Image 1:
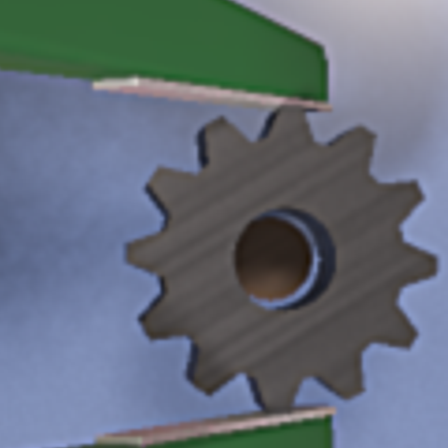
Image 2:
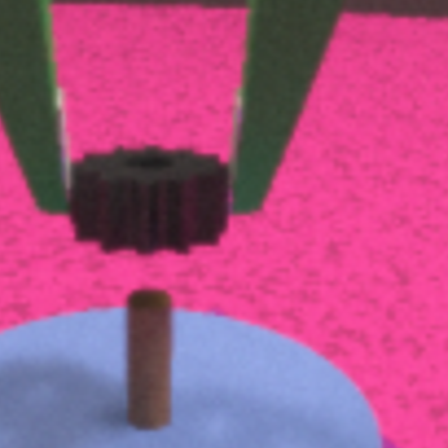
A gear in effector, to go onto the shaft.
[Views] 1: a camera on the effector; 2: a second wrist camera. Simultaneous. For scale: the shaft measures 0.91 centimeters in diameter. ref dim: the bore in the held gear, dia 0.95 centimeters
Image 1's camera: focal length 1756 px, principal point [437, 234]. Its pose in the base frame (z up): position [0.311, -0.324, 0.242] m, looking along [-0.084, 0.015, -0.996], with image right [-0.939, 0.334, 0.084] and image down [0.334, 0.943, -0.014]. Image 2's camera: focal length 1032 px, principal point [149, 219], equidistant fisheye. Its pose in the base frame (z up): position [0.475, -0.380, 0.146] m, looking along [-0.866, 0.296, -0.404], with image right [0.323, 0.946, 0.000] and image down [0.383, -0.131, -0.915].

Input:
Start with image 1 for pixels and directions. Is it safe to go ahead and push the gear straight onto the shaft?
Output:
No. Swing the gear's back end 6 degrees left, pivoting on its leading end. Then push it straight on.
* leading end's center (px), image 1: [270, 259]
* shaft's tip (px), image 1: [270, 259]
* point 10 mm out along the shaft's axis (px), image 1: [269, 259]
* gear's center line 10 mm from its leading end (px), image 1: [281, 259]
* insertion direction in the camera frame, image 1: [-0.08, 0.01, 1.00]
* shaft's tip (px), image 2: [149, 298]
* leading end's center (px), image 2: [149, 232]
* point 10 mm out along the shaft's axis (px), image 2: [149, 250]
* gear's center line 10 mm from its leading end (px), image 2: [149, 179]
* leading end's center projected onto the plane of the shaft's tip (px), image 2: [149, 298]
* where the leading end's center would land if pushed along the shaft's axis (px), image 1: [272, 259]
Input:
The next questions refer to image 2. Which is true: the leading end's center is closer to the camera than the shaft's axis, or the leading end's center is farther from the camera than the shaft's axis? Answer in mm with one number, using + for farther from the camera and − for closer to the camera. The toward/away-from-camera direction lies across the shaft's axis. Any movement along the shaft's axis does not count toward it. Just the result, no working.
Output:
0.1
